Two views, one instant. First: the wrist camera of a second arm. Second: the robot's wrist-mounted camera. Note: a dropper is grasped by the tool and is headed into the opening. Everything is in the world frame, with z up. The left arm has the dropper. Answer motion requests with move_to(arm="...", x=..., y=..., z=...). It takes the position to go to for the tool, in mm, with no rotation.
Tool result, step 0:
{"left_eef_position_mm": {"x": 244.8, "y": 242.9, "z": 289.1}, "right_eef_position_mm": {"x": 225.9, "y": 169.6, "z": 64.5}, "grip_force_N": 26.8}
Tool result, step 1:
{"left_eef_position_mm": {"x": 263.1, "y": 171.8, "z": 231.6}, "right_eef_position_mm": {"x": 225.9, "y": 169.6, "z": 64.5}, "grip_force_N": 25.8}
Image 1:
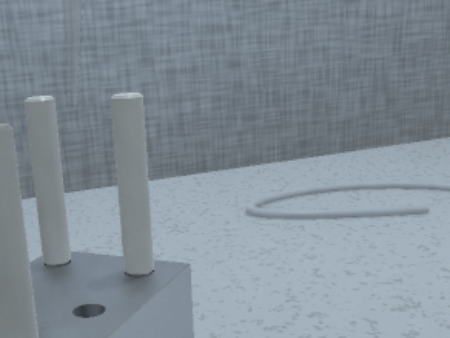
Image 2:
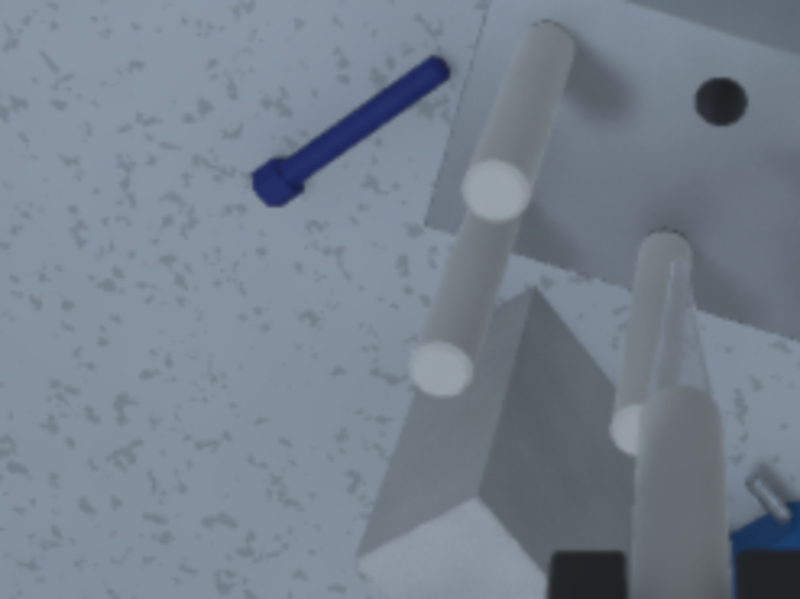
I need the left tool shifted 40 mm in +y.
move_to(arm="left", x=263.1, y=211.8, z=231.6)
